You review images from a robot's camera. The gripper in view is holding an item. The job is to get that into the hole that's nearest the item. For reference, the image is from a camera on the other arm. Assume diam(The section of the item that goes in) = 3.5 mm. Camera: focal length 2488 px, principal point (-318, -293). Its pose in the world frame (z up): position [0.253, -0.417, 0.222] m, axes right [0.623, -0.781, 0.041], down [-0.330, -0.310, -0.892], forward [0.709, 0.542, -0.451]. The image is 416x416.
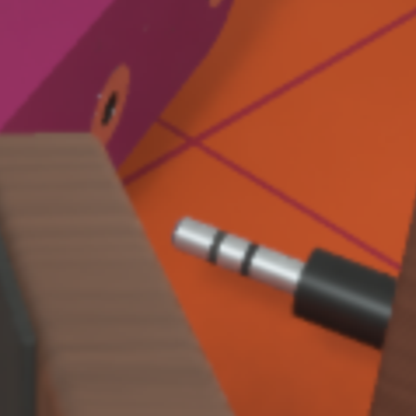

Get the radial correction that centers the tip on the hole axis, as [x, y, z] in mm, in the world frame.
[4.9, 0.6, 8.1]
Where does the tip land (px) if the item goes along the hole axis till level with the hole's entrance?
(81, 194)
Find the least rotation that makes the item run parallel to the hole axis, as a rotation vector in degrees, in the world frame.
[0, 0, 0]
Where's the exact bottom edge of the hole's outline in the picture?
(103, 126)
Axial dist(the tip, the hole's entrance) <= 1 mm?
No
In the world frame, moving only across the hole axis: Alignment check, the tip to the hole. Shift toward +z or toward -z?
+z
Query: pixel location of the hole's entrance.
(109, 108)
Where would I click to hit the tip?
(176, 231)
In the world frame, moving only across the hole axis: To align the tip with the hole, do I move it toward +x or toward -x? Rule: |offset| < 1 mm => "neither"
+x
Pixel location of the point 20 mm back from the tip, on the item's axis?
(362, 304)
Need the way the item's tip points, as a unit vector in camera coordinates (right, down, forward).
[-0.85, -0.27, 0.46]
